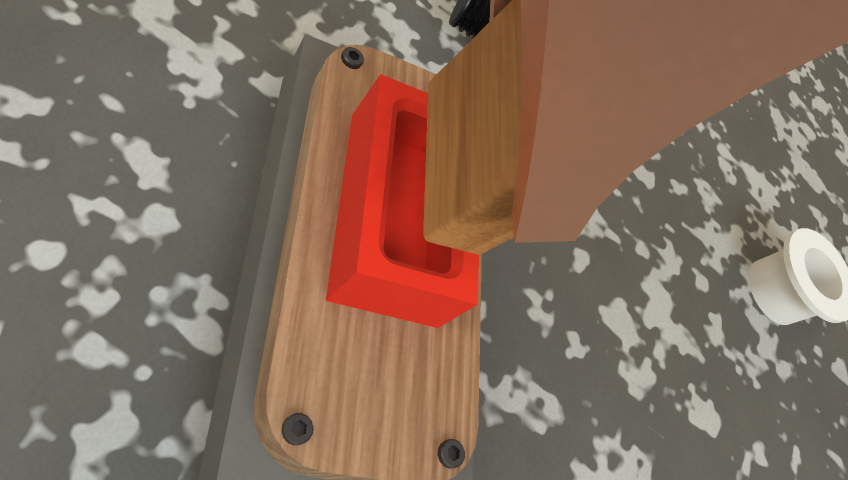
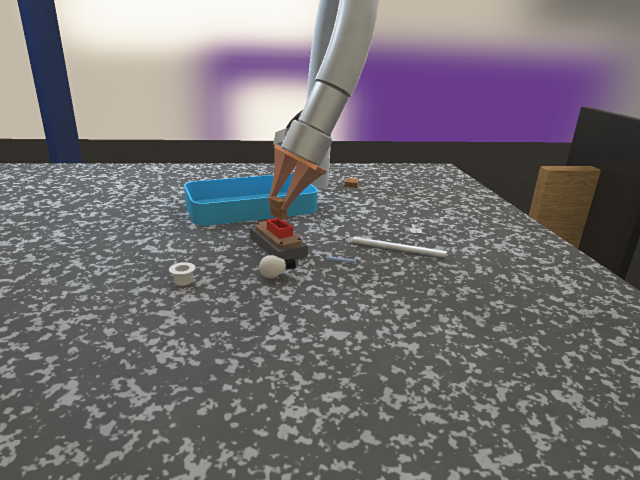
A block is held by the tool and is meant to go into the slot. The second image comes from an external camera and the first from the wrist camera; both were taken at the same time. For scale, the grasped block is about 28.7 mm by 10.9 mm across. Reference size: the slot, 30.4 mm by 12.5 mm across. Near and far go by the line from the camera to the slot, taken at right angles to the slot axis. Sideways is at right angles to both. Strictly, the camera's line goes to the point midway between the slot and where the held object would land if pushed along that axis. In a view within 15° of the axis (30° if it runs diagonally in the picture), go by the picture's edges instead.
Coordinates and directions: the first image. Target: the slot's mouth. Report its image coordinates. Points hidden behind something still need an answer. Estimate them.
[426, 184]
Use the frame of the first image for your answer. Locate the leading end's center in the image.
[453, 165]
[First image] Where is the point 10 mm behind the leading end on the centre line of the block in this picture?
[490, 138]
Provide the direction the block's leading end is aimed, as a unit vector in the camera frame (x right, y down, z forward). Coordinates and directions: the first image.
[-0.51, 0.31, 0.80]
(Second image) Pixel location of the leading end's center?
[279, 216]
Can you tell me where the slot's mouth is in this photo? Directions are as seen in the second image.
[279, 223]
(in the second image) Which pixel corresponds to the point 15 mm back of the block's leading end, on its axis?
[278, 206]
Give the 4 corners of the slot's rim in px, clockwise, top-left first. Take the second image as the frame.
[270, 220], [278, 218], [288, 226], [280, 227]
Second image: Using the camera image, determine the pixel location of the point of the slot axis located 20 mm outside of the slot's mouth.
[279, 209]
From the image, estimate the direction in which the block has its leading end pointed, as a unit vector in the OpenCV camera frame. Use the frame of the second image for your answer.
[0.05, 0.92, 0.39]
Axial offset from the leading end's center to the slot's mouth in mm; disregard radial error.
9.3 mm
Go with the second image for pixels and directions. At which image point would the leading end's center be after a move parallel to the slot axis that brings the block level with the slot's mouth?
[279, 222]
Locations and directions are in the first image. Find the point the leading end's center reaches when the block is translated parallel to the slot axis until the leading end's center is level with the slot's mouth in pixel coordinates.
[426, 192]
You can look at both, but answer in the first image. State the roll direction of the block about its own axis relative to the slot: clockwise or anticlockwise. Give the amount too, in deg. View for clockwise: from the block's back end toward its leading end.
4° anticlockwise
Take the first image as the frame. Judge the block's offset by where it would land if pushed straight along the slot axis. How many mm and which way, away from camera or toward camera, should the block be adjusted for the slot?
1.3 mm away from the camera.
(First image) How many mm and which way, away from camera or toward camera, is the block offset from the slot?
1.3 mm toward the camera.
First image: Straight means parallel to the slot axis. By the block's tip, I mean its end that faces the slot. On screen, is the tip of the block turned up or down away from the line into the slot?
up
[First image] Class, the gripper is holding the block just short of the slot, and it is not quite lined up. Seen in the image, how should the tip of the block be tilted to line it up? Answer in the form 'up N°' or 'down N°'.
down 5°
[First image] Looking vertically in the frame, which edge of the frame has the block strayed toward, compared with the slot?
The bottom edge
